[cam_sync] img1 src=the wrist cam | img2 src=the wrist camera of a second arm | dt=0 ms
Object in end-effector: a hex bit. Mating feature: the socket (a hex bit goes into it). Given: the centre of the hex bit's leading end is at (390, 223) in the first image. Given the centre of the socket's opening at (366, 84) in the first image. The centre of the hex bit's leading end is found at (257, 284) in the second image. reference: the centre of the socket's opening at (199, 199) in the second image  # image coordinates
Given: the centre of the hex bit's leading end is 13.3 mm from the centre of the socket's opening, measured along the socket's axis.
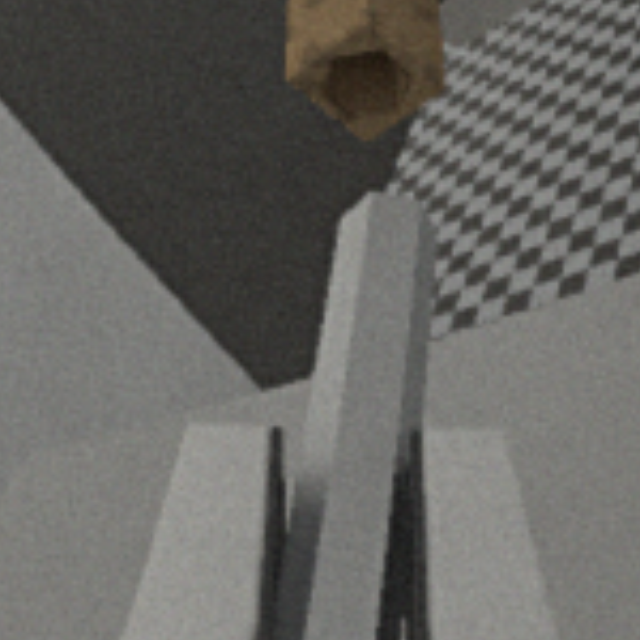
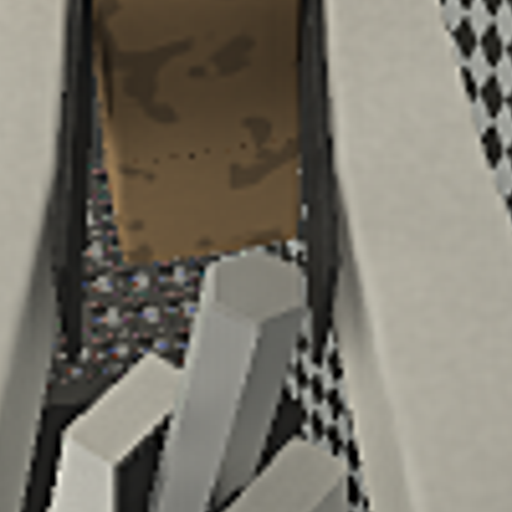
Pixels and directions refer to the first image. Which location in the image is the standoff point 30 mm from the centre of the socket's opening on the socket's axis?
(373, 351)
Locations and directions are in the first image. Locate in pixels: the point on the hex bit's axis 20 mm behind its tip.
(368, 398)
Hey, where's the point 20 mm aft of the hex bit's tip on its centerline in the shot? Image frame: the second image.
(219, 421)
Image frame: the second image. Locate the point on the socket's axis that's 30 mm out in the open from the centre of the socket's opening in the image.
(209, 419)
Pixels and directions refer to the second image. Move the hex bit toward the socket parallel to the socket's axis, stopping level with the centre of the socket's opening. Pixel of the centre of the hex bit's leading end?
(256, 174)
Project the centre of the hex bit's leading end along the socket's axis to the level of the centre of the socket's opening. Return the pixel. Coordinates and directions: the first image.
(385, 117)
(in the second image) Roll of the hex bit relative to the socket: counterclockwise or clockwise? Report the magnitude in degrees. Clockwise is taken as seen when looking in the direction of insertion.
21° clockwise
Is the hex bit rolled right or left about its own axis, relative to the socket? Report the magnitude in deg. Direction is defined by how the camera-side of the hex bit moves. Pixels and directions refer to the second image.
21° right
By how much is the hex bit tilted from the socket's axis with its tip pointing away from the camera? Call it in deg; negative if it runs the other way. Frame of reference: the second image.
+1
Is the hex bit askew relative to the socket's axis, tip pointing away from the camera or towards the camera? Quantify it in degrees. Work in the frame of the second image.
1° away
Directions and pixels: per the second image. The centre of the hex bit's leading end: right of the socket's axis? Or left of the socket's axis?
right
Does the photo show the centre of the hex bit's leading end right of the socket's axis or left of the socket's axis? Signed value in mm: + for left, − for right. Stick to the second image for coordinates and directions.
-3.9
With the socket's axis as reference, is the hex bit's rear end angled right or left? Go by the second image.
left
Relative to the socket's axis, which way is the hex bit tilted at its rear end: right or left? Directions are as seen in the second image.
left
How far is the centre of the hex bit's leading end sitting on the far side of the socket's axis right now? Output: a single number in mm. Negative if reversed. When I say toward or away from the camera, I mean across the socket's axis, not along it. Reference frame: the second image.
+2.1
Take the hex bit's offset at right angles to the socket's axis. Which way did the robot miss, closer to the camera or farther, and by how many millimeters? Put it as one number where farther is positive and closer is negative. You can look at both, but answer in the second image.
+2.1 mm
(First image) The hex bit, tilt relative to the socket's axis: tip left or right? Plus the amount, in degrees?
6° right
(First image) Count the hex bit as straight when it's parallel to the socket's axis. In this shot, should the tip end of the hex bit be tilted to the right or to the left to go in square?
It should be tilted to the left.
